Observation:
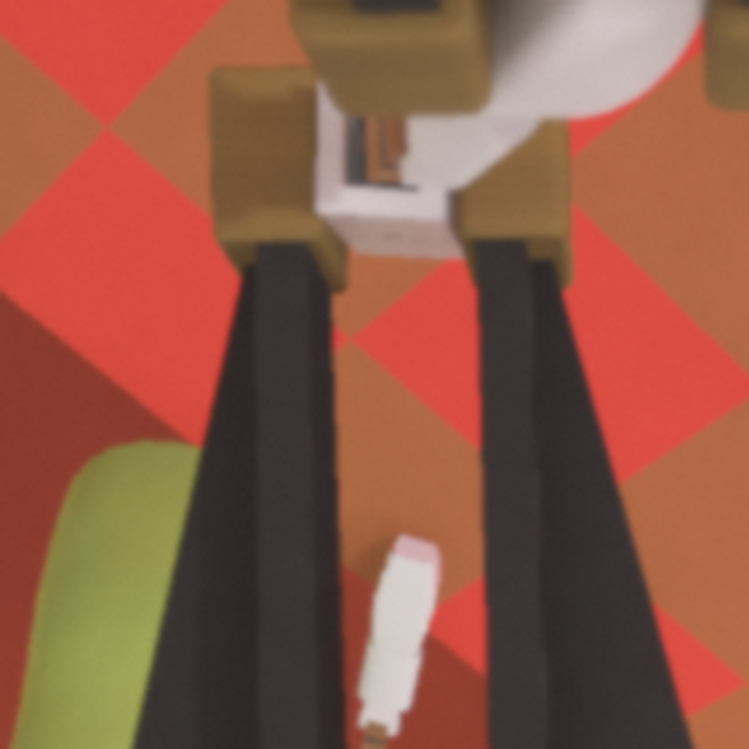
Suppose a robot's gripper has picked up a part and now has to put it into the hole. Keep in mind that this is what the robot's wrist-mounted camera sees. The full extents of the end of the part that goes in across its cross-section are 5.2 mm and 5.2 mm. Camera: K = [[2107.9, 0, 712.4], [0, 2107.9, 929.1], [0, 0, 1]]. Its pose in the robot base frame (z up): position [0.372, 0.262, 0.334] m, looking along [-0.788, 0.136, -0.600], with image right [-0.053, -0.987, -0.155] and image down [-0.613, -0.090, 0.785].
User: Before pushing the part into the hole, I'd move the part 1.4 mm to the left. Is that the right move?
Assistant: No. Tilt the part's tail end 17 degrees to the left, pivoting on its tip. Turn it 4 degrees clockwise, as seen from its tail end. Then make that move, and guide it straight in.

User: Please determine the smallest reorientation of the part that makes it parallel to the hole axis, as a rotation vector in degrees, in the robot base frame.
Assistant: [-13, -1, 12]

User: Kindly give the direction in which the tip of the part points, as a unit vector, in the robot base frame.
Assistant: [-0.61, 0.46, -0.64]

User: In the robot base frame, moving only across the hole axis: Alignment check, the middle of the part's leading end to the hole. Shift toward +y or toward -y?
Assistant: +y
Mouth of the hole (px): [381, 149]
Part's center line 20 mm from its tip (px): [447, 100]
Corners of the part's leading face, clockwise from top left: [364, 114], [428, 117], [431, 184], [367, 182]
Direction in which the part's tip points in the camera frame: [-0.32, -0.17, 0.93]
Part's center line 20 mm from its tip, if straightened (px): [363, 95]
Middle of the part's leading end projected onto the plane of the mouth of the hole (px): [399, 151]
